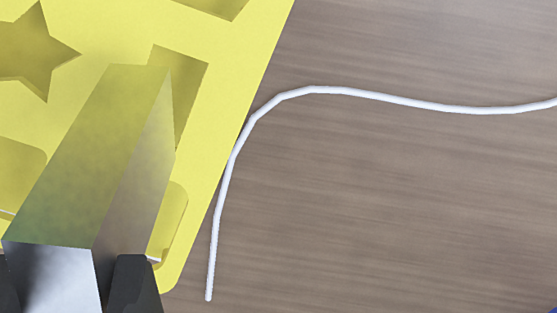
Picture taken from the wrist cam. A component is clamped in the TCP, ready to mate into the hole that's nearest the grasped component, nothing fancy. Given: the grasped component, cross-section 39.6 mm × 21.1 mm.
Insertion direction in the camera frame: [0.02, -0.35, 0.94]
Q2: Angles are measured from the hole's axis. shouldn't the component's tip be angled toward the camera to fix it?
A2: no
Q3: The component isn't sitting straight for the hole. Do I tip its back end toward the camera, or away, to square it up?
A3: Toward
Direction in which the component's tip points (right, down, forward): [0.15, -0.53, 0.83]
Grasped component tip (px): (144, 113)
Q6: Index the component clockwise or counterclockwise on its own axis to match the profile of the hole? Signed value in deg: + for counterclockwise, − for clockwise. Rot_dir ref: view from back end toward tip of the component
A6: -20
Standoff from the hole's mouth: 25 mm
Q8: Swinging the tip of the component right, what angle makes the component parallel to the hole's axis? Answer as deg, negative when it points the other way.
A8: -3
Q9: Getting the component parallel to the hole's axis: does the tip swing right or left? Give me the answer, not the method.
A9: Left
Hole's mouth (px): (164, 100)
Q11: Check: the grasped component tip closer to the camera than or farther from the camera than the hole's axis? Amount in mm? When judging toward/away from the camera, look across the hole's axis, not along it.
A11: Closer, 3 mm
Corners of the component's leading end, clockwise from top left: (109, 62), (170, 66), (175, 159), (121, 154)
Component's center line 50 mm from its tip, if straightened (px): (120, 181)
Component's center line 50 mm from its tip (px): (100, 210)
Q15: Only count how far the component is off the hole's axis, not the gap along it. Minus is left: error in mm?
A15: -6 mm
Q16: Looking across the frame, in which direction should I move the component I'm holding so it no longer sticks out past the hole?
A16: To the right.
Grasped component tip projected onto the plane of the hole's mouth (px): (152, 89)
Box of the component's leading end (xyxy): [109, 62, 175, 159]
